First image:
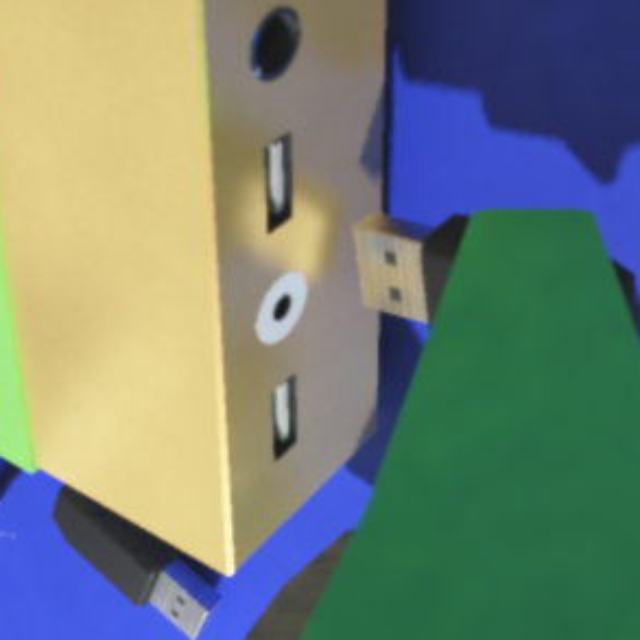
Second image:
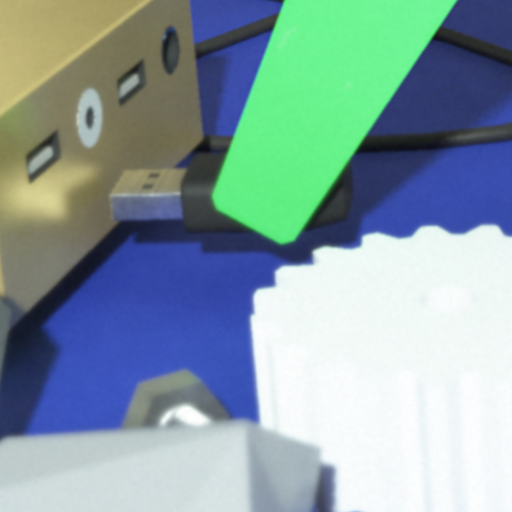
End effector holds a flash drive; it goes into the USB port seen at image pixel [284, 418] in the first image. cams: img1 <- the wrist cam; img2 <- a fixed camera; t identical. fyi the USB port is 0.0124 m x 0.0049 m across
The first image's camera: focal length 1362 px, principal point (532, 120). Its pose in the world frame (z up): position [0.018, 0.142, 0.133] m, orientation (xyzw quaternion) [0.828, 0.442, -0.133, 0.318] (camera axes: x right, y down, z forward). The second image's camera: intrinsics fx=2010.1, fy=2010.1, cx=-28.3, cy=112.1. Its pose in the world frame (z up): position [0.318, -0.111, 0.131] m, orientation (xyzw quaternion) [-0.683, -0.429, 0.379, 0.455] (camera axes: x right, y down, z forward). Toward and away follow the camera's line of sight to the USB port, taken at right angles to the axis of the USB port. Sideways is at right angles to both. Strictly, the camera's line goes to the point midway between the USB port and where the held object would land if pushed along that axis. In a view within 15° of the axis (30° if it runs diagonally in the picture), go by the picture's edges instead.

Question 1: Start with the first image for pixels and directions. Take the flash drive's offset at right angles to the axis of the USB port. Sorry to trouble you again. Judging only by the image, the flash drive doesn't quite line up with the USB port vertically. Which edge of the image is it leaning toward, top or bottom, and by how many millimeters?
Top, 23 mm
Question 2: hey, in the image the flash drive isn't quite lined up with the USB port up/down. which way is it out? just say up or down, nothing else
up
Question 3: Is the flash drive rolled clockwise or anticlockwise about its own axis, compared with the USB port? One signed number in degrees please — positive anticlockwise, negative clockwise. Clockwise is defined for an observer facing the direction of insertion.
-0.9
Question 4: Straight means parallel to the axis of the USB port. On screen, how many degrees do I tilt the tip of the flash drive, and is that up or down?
6.7°, up
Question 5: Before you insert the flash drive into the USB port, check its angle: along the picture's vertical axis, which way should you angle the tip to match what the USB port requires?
Up
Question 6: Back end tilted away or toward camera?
toward
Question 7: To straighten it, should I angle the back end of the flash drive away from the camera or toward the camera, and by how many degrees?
Away from the camera, 7.5 degrees
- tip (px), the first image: (367, 258)
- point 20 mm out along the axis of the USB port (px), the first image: (411, 482)
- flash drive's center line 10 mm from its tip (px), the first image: (430, 275)
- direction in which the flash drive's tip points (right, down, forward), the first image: [-0.86, -0.16, 0.49]
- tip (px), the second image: (118, 195)
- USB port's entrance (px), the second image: (43, 156)
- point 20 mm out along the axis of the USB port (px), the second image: (164, 161)
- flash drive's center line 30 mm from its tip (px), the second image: (301, 190)
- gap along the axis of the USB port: 3 mm
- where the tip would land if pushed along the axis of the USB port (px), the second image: (100, 194)
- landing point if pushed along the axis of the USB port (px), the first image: (348, 250)
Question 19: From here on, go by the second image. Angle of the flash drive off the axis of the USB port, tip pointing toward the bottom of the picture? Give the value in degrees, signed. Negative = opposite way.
+4.0
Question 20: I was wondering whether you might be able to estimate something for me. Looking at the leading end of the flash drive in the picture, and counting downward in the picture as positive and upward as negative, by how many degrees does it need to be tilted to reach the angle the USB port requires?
-4.0°
